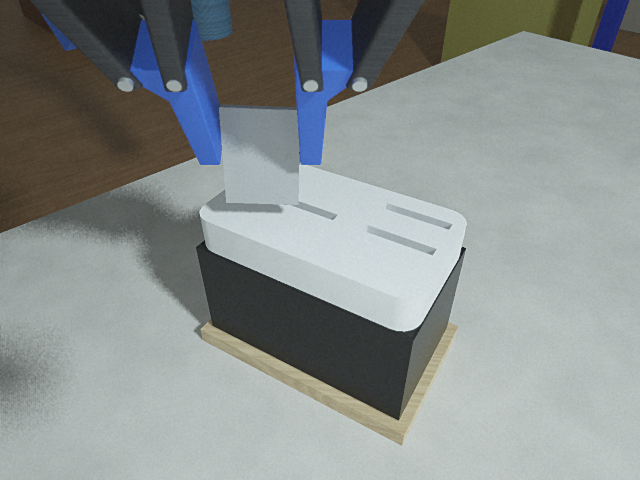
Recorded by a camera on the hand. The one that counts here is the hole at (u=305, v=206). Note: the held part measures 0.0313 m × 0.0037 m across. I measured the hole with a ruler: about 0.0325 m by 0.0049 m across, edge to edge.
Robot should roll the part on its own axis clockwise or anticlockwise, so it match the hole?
clockwise
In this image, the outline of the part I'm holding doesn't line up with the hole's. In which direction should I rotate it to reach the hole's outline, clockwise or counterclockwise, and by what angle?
Clockwise, 31°.
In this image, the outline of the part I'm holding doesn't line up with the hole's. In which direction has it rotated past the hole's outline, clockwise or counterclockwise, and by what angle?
Counterclockwise, 31°.
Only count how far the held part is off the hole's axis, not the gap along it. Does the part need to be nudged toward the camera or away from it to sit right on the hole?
Away from it
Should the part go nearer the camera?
No
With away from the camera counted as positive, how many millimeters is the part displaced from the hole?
-9.6 mm
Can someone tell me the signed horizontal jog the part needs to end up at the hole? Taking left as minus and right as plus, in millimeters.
+19.2 mm
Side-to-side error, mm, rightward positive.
-19.2 mm
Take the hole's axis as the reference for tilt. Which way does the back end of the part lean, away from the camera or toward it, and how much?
Away from the camera, 5 degrees.
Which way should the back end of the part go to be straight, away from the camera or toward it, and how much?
Toward the camera, 5 degrees.
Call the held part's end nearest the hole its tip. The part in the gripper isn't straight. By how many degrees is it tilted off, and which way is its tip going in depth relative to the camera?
5°, tip toward the camera
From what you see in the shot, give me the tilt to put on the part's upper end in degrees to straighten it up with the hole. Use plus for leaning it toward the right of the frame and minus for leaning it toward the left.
-3°
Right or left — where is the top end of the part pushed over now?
It is pushed over to the right.
